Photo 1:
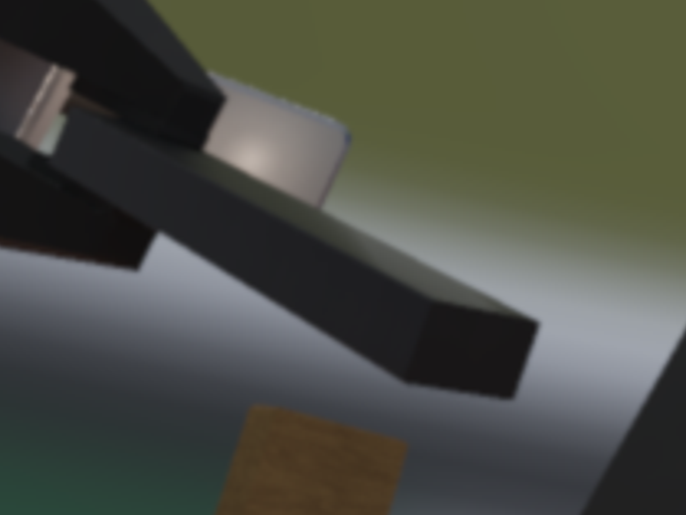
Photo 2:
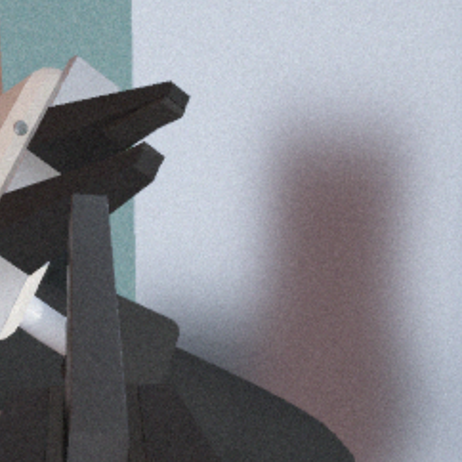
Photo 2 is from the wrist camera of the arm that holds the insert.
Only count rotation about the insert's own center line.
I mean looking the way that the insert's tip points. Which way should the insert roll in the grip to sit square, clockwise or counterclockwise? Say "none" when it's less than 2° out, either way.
counterclockwise
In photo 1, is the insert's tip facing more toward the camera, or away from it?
toward
